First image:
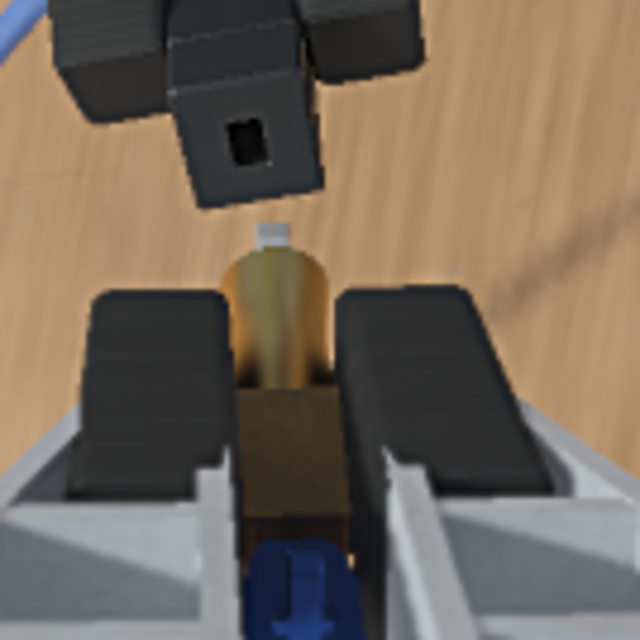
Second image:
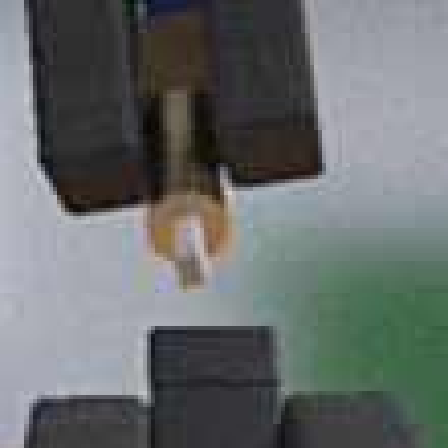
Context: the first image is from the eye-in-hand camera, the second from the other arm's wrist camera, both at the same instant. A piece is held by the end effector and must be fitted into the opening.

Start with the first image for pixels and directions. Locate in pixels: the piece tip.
(271, 243)

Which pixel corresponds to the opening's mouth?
(248, 144)

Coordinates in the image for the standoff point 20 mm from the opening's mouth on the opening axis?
(256, 312)

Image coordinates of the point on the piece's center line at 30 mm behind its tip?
(292, 542)

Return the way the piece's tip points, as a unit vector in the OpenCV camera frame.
[-0.02, -0.73, 0.69]

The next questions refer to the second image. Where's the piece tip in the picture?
(189, 271)

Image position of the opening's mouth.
(210, 372)

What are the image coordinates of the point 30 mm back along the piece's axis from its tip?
(179, 63)

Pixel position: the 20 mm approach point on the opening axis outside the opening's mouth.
(202, 213)

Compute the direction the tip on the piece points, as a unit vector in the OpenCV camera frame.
[0.01, 0.79, -0.61]

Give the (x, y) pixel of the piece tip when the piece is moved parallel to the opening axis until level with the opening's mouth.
(194, 373)

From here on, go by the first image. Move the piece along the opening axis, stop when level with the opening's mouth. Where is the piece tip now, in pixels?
(265, 142)

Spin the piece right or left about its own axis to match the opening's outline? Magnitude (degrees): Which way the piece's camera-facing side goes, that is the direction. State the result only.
left, 11°

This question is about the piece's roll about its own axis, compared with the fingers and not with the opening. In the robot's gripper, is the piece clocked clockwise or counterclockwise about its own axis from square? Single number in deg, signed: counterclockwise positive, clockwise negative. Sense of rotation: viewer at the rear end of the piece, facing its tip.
0

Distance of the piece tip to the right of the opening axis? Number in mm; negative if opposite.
1.4

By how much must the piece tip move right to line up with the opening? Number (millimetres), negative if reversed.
-1.4

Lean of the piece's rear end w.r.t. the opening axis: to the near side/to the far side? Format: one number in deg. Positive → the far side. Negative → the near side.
0

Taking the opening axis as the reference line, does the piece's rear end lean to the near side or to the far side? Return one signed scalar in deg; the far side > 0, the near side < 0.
0
